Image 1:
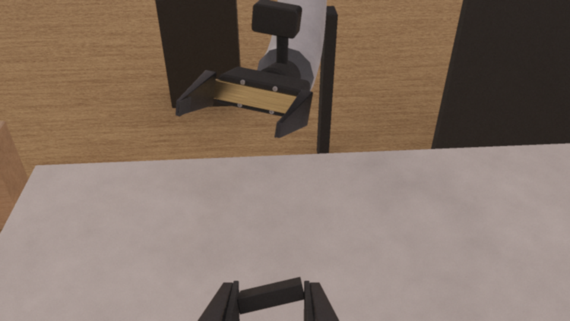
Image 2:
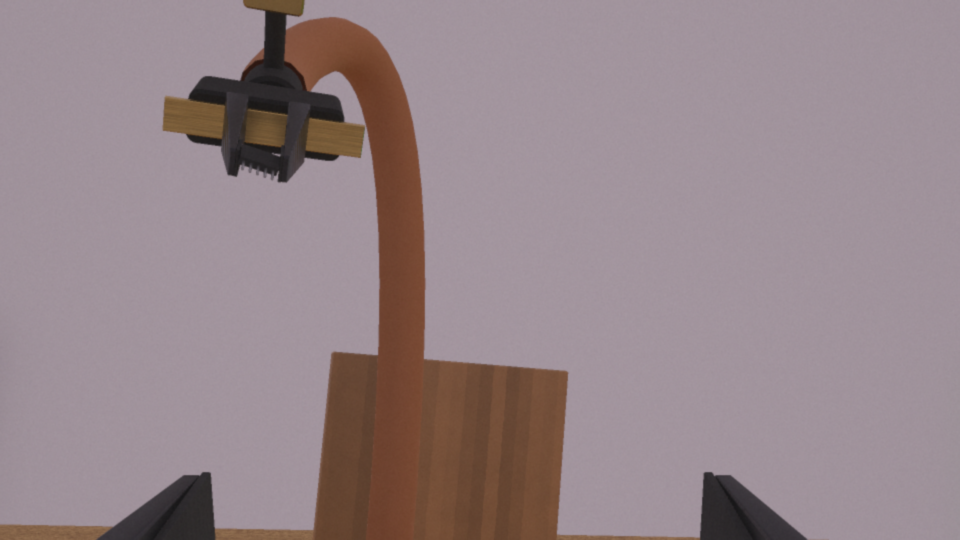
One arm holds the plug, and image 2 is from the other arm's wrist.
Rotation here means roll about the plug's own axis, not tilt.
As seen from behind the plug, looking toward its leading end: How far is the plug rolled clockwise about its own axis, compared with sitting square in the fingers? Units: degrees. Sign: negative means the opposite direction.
-12.9

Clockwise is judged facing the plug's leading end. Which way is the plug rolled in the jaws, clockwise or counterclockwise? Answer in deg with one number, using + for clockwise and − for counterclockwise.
12.9

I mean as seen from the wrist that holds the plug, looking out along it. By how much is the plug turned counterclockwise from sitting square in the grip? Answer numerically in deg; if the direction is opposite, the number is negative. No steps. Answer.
12.9

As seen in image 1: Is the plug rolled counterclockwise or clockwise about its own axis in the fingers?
counterclockwise

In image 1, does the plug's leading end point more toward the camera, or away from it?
away
